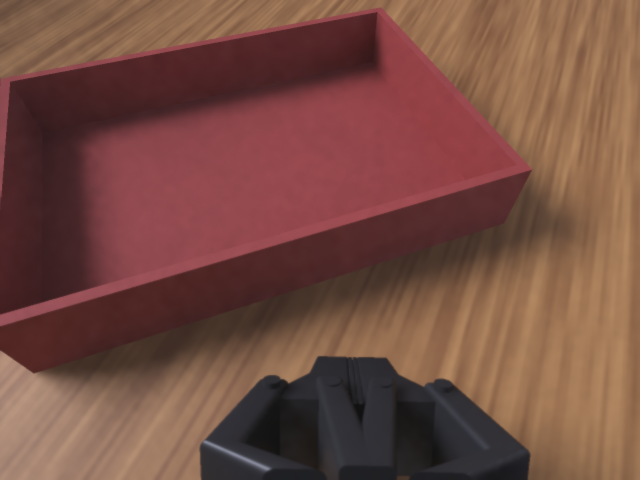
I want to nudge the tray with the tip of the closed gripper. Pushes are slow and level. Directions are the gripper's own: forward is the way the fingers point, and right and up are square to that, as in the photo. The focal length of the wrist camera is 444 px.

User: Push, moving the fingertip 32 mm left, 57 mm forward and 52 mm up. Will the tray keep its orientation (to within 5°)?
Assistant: Yes

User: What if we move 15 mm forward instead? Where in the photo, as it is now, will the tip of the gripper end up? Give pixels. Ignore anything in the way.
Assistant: (348, 365)
